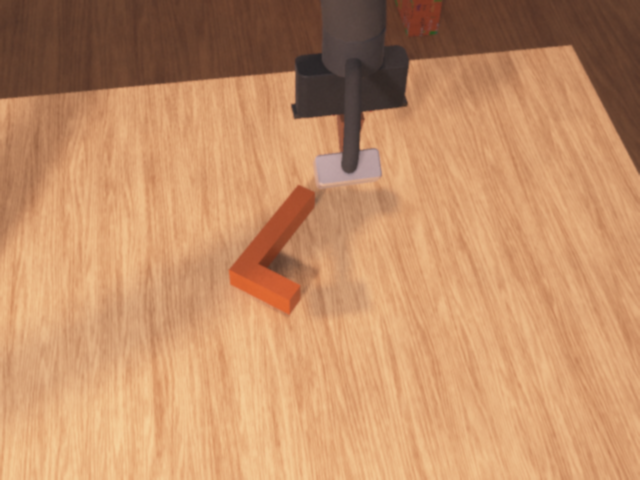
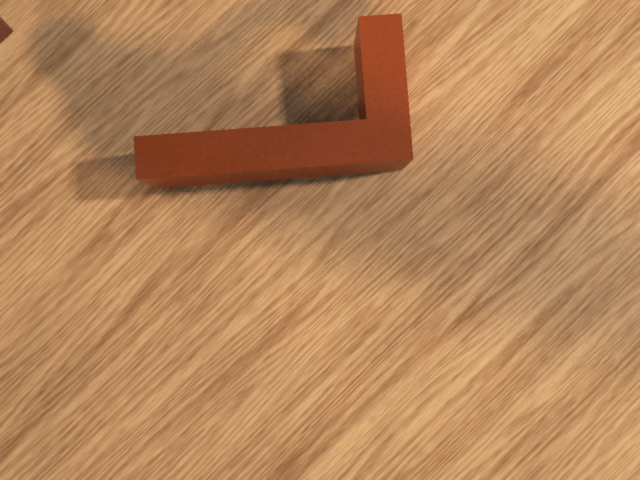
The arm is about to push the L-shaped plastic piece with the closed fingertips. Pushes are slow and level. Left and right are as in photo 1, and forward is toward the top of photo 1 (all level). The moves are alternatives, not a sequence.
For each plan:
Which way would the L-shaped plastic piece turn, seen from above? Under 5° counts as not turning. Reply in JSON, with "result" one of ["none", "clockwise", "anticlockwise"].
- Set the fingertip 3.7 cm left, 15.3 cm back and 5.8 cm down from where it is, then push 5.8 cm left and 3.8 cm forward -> {"result": "clockwise"}
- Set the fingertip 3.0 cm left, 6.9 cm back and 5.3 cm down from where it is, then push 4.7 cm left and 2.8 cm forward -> {"result": "anticlockwise"}
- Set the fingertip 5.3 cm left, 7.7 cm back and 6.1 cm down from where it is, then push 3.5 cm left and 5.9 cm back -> {"result": "clockwise"}
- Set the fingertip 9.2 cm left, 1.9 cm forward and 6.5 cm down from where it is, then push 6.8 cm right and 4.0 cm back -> {"result": "clockwise"}
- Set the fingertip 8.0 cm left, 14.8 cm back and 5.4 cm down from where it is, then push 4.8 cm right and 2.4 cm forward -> {"result": "anticlockwise"}
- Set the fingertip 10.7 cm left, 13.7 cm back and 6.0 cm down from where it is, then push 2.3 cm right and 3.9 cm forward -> {"result": "none"}
